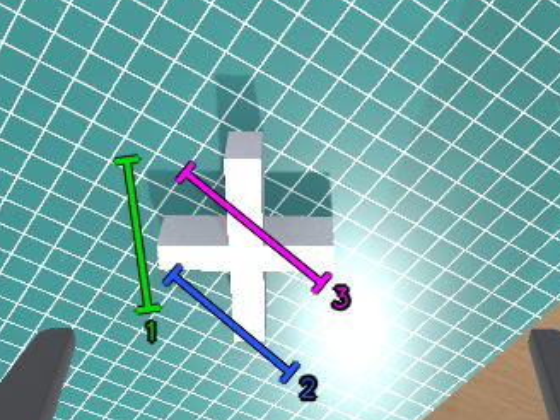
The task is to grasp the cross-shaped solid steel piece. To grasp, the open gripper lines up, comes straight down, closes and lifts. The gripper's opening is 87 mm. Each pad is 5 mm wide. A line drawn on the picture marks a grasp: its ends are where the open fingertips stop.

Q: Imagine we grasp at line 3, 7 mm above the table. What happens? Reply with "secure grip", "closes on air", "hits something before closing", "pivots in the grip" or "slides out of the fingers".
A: secure grip
